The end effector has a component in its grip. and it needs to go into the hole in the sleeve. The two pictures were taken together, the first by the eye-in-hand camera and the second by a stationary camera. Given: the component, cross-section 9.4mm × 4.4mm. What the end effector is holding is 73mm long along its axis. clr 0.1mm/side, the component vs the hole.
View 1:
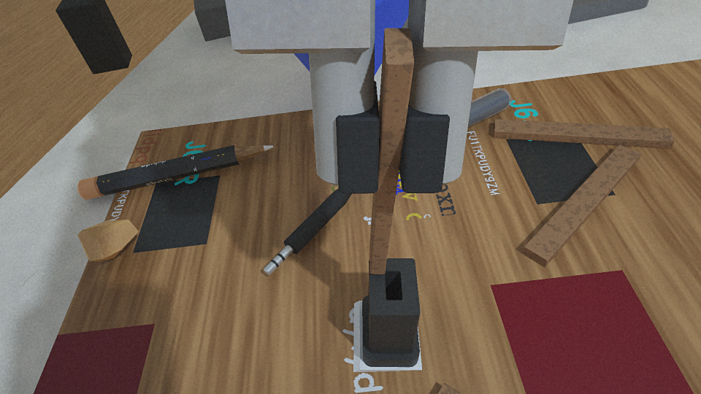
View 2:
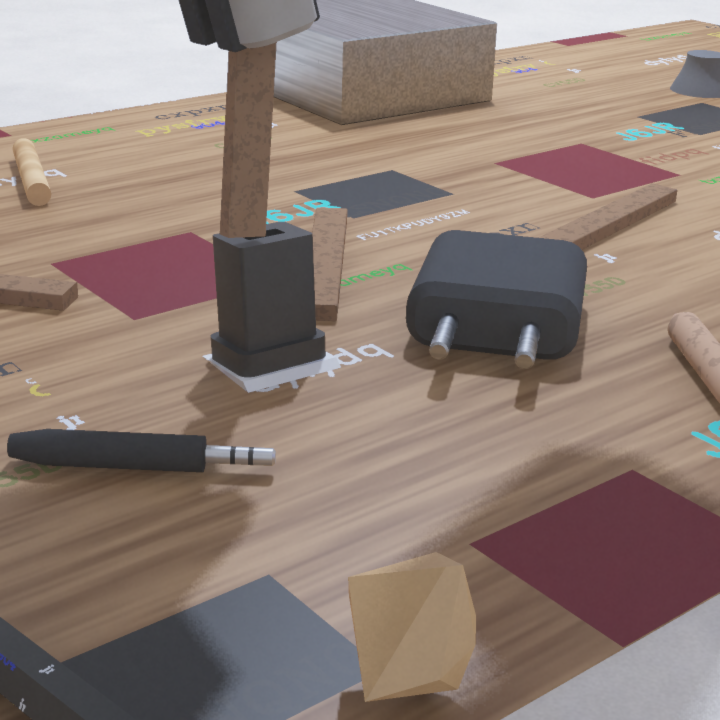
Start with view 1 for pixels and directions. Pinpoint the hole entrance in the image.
x=393, y=285

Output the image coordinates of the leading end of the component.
x=377, y=259

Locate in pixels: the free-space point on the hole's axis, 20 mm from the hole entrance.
x=397, y=242

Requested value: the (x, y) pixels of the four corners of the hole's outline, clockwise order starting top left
x=384, y=271, x=400, y=271, x=402, y=300, x=386, y=300

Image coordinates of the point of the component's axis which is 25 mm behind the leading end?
x=381, y=212

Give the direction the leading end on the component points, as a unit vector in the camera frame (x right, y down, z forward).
[0.00, 0.58, 0.81]

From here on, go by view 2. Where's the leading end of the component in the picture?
x=242, y=235

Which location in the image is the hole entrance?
x=262, y=234

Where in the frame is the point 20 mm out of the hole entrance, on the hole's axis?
x=257, y=145

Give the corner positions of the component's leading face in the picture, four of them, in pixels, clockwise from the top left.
x=218, y=234, x=256, y=232, x=266, y=236, x=228, y=238

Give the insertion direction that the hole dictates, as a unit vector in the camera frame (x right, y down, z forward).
[0.02, 0.93, 0.37]

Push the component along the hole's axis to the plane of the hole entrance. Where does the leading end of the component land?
x=243, y=244

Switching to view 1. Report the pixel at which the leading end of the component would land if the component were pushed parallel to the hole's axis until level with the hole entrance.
x=376, y=263

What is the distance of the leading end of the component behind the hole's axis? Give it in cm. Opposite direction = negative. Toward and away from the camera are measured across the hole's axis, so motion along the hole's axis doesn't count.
0.70

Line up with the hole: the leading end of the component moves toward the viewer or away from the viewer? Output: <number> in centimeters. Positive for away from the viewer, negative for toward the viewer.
-0.70

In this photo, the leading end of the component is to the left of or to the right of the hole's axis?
Left

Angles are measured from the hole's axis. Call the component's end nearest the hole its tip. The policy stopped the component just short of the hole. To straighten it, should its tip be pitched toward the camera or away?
Its tip should be pitched toward the camera.

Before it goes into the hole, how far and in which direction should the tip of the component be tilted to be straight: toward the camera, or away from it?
8° toward the camera
